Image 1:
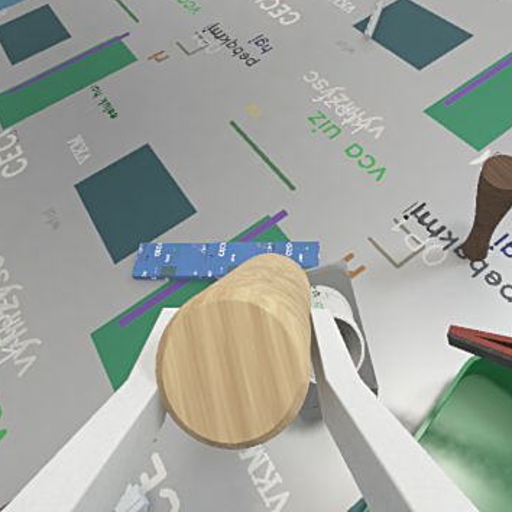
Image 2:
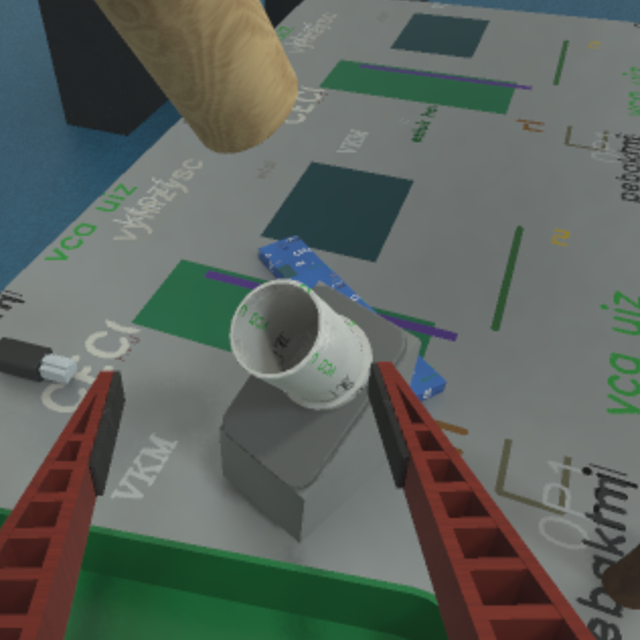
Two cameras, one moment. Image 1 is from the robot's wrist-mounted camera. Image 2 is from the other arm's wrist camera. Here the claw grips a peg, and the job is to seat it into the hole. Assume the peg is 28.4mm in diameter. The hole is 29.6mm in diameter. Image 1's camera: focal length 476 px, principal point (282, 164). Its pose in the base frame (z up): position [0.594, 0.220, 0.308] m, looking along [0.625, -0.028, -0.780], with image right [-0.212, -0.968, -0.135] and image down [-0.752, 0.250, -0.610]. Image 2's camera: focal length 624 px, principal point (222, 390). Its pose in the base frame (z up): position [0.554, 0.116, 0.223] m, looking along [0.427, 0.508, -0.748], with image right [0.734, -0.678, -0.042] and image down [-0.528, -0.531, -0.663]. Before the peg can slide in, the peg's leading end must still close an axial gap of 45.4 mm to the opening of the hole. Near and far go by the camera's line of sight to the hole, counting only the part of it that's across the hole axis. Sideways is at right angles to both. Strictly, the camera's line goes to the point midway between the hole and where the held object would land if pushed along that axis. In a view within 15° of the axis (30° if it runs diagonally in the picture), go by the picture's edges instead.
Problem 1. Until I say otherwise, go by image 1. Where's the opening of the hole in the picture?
(328, 350)

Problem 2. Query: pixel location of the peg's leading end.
(270, 293)

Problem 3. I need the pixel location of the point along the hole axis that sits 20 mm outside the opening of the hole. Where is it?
(334, 368)

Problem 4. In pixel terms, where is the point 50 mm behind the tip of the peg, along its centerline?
(253, 326)

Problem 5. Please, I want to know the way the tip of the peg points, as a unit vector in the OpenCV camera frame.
[0.06, 0.11, 0.99]

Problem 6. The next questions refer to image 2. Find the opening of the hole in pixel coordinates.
(274, 328)

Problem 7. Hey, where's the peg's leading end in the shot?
(248, 110)

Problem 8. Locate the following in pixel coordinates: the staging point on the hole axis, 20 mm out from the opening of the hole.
(246, 308)

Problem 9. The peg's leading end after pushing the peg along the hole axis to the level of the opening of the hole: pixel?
(312, 194)

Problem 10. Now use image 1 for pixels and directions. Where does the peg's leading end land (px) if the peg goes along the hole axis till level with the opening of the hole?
(270, 268)

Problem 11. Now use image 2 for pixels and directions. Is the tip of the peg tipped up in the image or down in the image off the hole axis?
down

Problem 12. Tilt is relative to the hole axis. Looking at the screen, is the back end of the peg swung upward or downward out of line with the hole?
upward

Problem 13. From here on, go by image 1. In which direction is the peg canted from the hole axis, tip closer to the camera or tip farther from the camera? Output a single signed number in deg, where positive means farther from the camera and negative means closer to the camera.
+6

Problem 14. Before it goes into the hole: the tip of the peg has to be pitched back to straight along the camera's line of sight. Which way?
Toward the lens

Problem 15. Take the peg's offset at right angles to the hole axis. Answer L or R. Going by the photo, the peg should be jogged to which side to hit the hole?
R

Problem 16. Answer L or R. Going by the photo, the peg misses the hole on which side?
L
